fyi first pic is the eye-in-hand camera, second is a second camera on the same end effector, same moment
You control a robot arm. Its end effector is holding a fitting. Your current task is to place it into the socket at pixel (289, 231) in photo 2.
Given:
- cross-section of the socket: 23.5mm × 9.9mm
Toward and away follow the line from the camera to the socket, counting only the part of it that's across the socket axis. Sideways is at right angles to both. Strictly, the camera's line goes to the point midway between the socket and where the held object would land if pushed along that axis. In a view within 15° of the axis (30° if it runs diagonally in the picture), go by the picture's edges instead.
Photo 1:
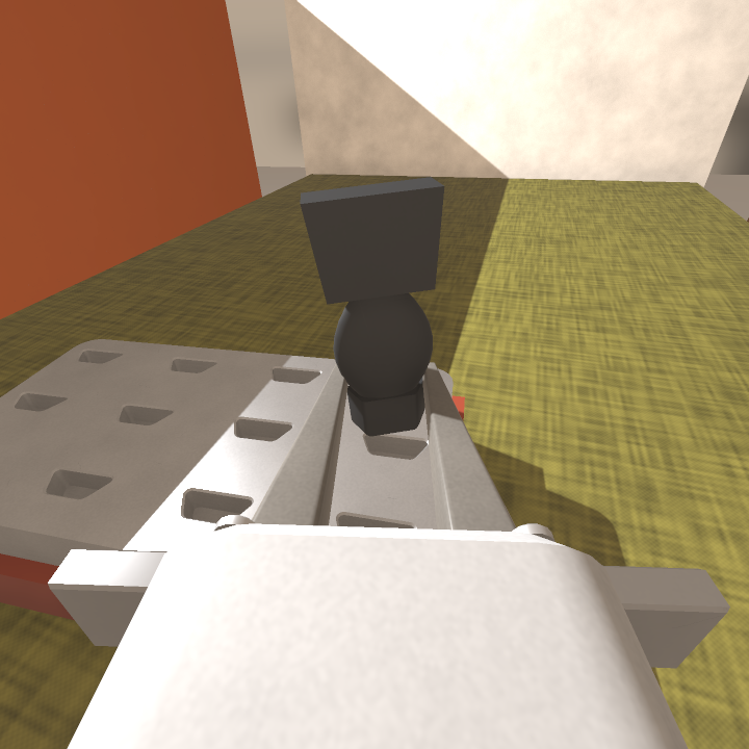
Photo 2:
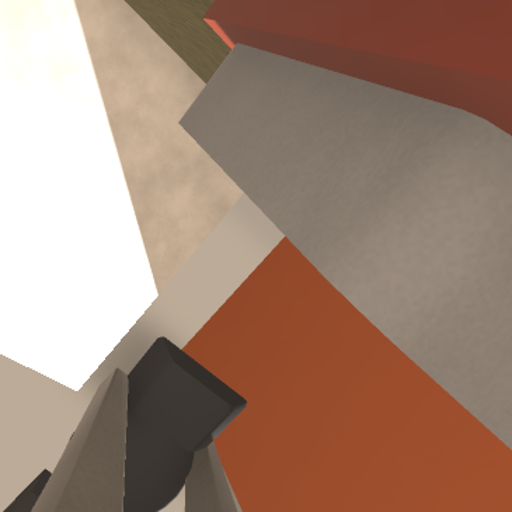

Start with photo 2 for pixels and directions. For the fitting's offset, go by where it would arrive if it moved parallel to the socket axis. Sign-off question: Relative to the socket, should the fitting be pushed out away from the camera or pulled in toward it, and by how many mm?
Out away from the camera, 16.7 mm
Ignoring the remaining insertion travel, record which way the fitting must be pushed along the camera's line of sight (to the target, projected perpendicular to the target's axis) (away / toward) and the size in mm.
Away, 16.7 mm
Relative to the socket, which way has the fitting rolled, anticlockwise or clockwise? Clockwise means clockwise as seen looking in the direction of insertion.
Anticlockwise
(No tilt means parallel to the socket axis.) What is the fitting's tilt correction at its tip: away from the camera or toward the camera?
The tip needs 2.2° away from the camera.
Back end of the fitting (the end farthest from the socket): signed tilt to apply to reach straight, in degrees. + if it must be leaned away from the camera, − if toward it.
-2.2°
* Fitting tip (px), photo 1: [390, 423]
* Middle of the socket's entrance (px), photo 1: [394, 445]
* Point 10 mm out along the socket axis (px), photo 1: [393, 425]
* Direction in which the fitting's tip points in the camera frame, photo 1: [0.09, 0.82, 0.57]
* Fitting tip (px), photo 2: [204, 376]
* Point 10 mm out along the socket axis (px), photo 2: [252, 271]
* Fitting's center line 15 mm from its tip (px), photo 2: [156, 430]
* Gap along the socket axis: 27.6 mm
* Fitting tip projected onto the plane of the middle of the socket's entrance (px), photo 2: [316, 259]
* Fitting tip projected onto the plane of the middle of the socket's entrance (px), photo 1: [392, 486]
